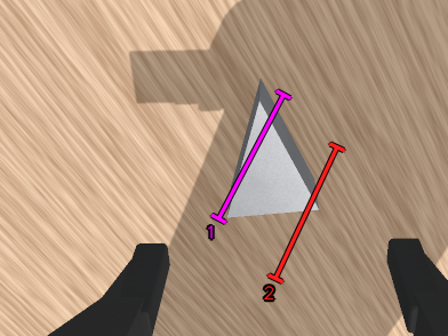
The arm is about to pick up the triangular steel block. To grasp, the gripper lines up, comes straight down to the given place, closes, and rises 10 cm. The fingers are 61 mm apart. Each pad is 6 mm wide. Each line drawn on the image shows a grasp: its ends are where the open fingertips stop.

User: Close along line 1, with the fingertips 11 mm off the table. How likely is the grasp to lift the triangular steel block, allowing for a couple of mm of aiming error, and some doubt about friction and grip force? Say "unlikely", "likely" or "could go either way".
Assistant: likely
